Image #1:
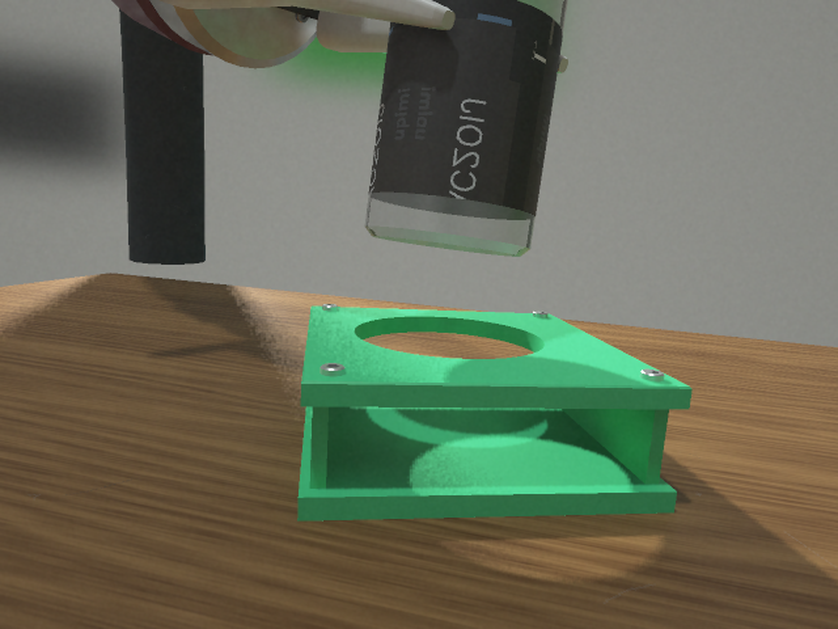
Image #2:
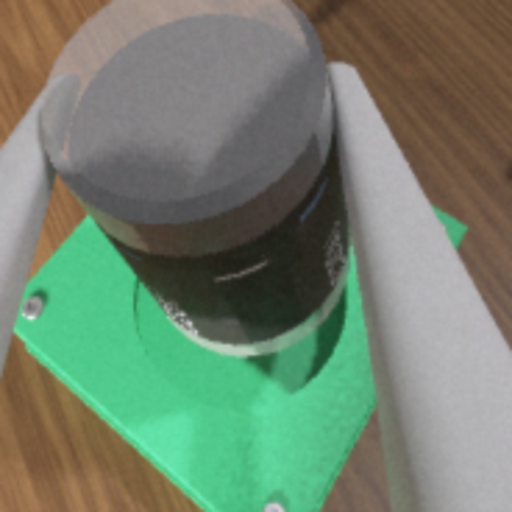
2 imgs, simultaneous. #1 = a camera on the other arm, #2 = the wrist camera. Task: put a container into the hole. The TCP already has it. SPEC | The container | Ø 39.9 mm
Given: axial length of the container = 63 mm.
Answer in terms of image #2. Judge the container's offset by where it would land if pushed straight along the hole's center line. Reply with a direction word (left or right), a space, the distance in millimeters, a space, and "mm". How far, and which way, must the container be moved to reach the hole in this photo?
left 3.1 mm

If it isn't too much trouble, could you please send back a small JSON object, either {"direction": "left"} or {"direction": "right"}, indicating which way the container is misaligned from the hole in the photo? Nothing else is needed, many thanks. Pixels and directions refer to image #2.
{"direction": "right"}

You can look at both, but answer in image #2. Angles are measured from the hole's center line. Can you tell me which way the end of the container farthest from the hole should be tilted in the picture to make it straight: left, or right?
Right

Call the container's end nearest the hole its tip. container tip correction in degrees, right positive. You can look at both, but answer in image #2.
-7

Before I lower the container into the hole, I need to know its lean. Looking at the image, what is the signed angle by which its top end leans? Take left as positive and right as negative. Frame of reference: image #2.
7°
